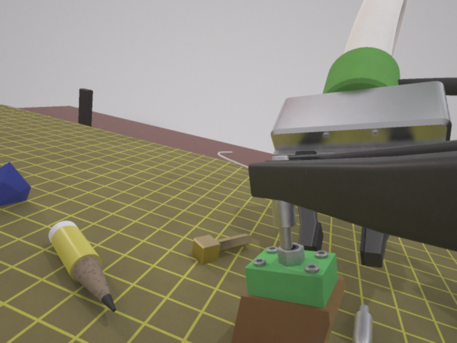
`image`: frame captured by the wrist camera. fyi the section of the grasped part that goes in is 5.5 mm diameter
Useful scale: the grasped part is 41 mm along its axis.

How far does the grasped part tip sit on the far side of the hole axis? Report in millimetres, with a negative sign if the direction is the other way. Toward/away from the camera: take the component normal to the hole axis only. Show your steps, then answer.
Tip at (286, 248), hole at (290, 247)
Gap along the axis ≈ 4.0 mm
Pushed straight in, it lands at (287, 257)
Its miss has a component of 9.6 px to the near side
Scale that way ≈ 0.84 px/mm
Offset = 9.6 / 0.84 = 11.4 mm
Final answer: -11.4

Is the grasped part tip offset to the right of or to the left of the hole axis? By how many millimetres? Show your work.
Tip at (286, 248), hole at (290, 247)
Gap along the axis ≈ 4.0 mm
Pushed straight in, it lands at (287, 257)
Its miss has a component of 4.0 px left
Scale that way ≈ 2.19 px/mm
Offset = 4.0 / 2.19 = 1.8 mm
Final answer: Left, 1.8 mm

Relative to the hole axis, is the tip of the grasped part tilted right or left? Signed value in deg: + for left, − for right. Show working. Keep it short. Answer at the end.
Tip at (286, 248)
30 mm back along its center line: (281, 181)
If it were straight, that would be at (279, 182)
The difference has a component of 2.6 px right
At about 2.33 px/mm, that's 2.6 / 2.33 = 1.1 mm
Its tail end leans asin(1.1 / 30) = 2° that way, so its tip points left
Final answer: +2

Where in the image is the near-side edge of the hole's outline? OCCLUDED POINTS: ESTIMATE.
(290, 249)

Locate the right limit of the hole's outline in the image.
(296, 246)

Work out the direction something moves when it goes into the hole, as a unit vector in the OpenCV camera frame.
[0.12, 0.99, 0.12]

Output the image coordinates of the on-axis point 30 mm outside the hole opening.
(283, 186)

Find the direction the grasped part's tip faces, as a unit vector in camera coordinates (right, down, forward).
[0.08, 0.99, 0.10]
